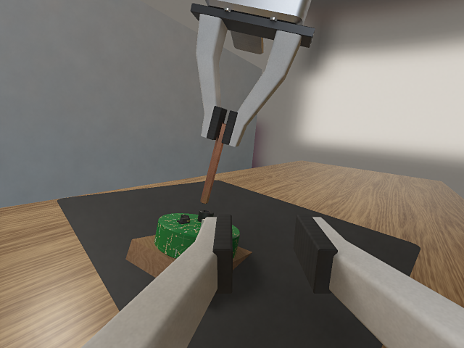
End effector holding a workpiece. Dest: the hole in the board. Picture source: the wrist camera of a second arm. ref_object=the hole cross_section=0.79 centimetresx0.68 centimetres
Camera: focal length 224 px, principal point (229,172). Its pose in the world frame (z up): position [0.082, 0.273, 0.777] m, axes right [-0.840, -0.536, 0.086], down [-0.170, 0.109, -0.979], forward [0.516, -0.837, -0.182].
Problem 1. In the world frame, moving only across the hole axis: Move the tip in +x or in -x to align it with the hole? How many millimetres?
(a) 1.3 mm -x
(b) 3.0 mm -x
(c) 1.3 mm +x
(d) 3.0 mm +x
d
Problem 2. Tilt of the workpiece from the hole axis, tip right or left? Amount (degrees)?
left, 3.4 degrees
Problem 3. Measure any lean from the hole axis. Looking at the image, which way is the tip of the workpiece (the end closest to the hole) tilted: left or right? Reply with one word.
left
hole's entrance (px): (206,211)
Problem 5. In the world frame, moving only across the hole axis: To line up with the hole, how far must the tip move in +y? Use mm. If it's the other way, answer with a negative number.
-10.9
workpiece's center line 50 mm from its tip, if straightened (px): (214,148)
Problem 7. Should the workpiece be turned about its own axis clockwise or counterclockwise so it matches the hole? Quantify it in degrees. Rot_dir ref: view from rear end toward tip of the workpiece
Hard to tell from this view: probably between 14.0 degrees clockwise and 44.0 degrees counterclockwise. A closer look or another angle would help.
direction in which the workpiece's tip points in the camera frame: [-0.26, 0.93, 0.24]
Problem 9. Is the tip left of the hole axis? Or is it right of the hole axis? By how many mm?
left, 4.0 mm
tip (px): (204,202)
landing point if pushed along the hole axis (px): (201,212)
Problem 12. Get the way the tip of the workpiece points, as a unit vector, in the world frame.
[0.19, 0.04, -0.98]
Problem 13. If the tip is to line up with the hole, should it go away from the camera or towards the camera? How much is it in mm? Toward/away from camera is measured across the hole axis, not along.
Can't tell exactly from this view: probably between 1.0 mm away and 21.0 mm away. I'd look again from closer, or from another side.
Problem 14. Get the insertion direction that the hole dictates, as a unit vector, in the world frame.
[0.00, 0.20, -0.98]
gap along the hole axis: 9.8 mm
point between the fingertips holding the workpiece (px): (220,140)
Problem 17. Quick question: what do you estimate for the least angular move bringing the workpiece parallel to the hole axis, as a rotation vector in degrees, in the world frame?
[9, 11, 2]
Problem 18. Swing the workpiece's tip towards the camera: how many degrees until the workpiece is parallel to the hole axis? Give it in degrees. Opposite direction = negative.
13.8
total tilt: 14.3 degrees
